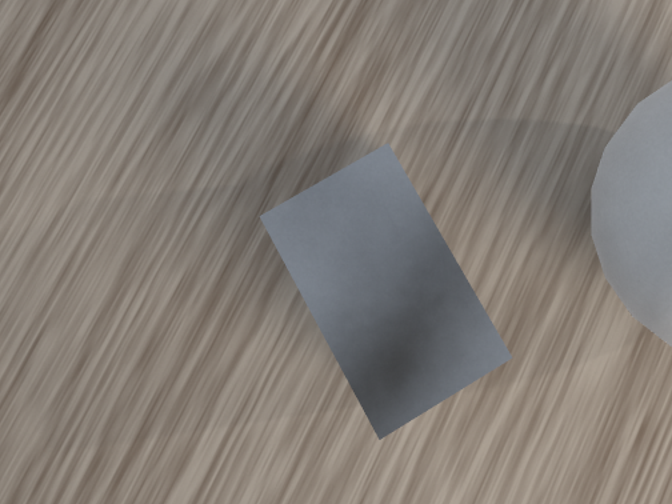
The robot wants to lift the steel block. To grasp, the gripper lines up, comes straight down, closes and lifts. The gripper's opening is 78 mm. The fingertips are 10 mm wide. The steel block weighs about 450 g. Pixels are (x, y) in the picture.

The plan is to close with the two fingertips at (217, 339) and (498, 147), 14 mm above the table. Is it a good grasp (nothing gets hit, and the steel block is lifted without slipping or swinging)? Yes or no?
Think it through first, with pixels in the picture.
Way in: clear.
The fingers overlap it by 26 mm from their tips.
Width at the pads: 29 mm
Once gripped, the pads press on it head-on.
Weight: about 450 g
Center of mass: (390, 283), 12 mm horizontally from the middle of where it's gripped
The pads can hold that.
Answer: Yes
